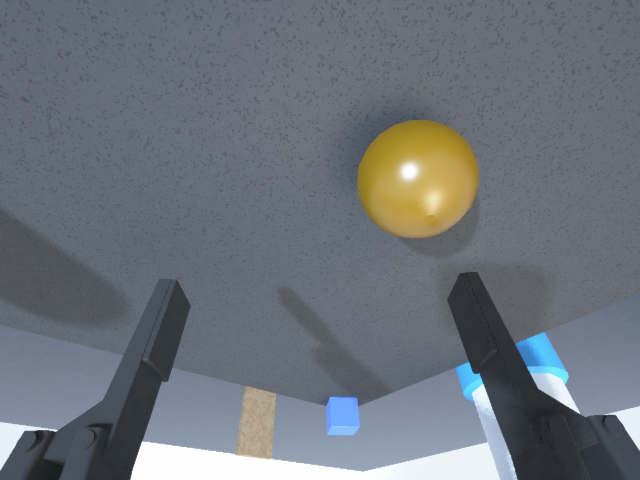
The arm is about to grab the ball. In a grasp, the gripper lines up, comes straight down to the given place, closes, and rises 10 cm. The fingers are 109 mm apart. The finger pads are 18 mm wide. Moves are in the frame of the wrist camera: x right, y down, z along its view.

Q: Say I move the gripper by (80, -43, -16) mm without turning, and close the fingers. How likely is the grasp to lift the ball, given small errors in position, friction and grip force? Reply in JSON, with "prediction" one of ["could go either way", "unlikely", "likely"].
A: {"prediction": "unlikely"}
